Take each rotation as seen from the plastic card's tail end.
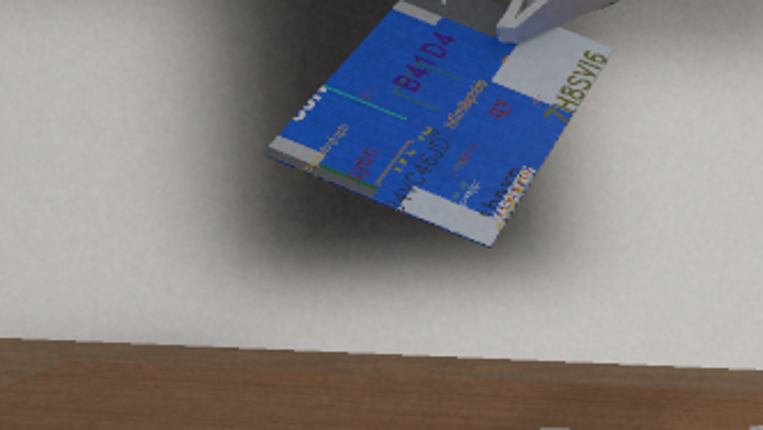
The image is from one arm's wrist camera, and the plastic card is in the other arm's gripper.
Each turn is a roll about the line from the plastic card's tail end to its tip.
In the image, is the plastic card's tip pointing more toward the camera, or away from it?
toward

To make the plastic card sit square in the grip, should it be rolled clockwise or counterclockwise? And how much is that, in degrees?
17° clockwise
